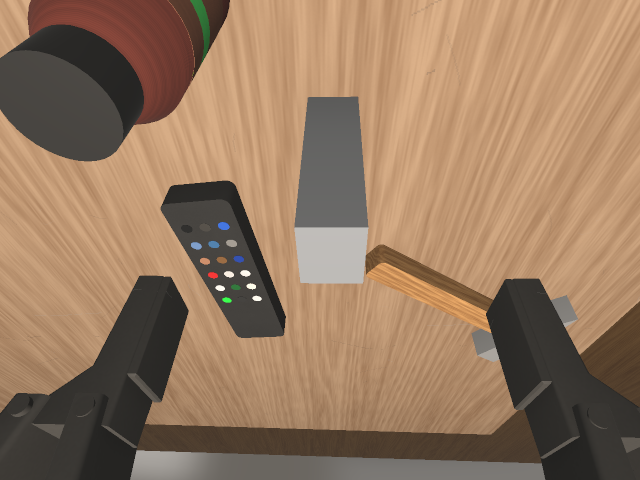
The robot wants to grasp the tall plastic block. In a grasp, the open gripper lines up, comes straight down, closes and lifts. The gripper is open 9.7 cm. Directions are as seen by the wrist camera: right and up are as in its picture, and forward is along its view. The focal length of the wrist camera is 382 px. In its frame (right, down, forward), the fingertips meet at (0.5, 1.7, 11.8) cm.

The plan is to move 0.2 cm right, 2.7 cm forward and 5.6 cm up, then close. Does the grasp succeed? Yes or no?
No
